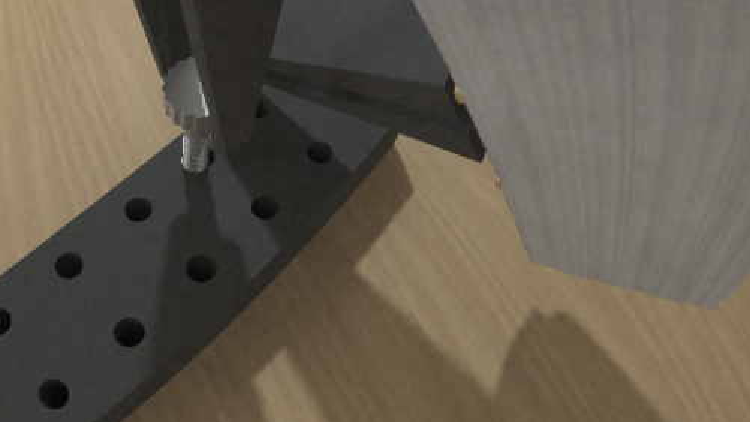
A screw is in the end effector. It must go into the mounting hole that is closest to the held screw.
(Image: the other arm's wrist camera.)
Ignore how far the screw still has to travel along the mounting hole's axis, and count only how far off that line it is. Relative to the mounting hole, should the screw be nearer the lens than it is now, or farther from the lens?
Farther

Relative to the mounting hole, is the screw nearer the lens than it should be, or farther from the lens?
Nearer

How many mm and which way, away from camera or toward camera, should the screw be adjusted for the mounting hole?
3.0 mm away from the camera.

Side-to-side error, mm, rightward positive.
-2.3 mm

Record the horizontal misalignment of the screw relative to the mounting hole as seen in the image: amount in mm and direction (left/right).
2.3 mm left

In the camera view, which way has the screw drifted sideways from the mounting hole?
To the left

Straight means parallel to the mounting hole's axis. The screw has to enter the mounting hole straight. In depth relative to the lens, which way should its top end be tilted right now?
Away from the lens

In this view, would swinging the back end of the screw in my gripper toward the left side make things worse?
No

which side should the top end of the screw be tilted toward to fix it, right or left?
left

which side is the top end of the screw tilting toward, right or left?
right
